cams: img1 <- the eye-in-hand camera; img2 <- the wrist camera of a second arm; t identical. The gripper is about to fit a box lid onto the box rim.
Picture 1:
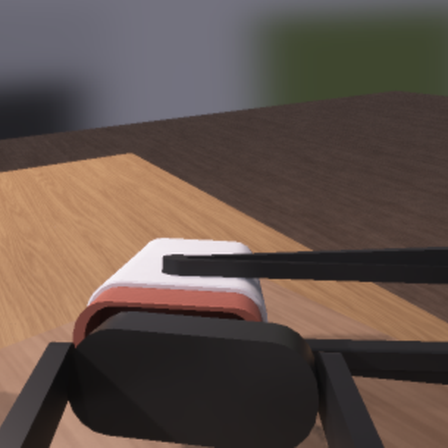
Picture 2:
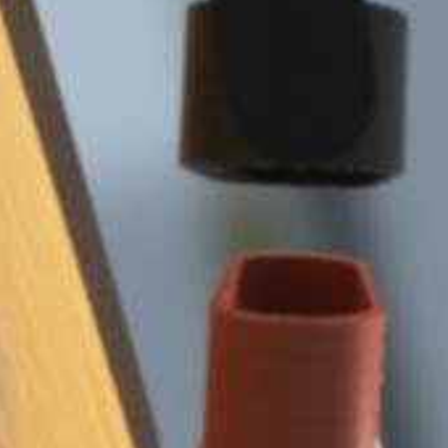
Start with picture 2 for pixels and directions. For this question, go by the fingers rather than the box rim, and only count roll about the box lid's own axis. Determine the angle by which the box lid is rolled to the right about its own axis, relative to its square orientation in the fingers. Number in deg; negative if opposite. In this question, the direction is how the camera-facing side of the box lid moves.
0

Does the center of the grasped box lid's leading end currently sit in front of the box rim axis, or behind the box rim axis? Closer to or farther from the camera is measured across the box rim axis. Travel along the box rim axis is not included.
in front

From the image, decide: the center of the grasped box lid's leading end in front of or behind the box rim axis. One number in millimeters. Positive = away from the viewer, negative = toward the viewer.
-9.1

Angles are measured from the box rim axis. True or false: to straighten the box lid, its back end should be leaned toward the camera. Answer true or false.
true

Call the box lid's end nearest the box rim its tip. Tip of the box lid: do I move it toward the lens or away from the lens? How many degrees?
Away from the lens, 6°

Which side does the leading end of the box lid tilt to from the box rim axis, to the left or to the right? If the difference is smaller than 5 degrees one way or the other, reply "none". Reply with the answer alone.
none
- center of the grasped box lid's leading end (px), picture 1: (200, 364)
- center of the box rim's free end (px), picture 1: (168, 341)
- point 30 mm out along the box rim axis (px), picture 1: (152, 383)
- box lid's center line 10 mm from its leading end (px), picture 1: (193, 380)
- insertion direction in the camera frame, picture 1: [0.02, 0.11, 0.99]
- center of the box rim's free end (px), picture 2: (298, 280)
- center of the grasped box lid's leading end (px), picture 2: (292, 178)
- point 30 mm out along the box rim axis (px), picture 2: (310, 37)
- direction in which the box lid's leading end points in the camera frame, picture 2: [-0.04, 0.99, -0.11]
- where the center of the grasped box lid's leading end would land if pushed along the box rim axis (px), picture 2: (287, 293)
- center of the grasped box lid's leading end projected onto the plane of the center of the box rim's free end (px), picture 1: (203, 347)

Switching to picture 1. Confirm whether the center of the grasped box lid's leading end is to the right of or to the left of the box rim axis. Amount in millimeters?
9.2 mm right
